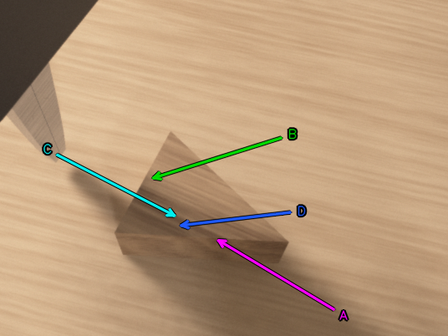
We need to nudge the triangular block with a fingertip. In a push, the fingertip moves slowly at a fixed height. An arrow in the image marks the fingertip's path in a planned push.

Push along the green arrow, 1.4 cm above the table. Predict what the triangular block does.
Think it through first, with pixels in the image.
The push goes from (281, 137) to (153, 177).
In the image, it goes mostly left.
The center of mass is at (190, 213).
The push's line passes above the center of mass.
Pushing left, above the center of mass, turns it counterclockwise.
Answer: It slides, and turns counterclockwise by about 40° (seen from above).
